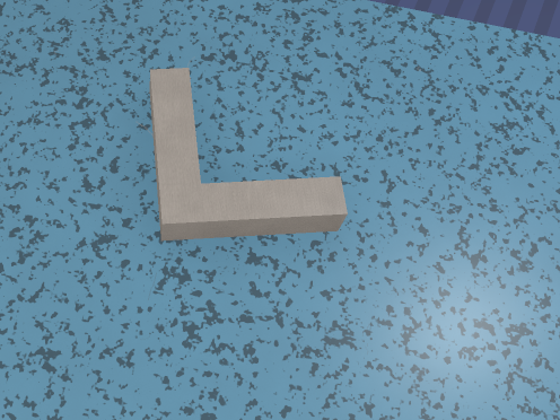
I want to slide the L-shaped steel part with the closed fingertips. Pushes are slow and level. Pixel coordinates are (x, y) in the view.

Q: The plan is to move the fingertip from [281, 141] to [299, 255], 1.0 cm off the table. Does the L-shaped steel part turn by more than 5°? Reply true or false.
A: true
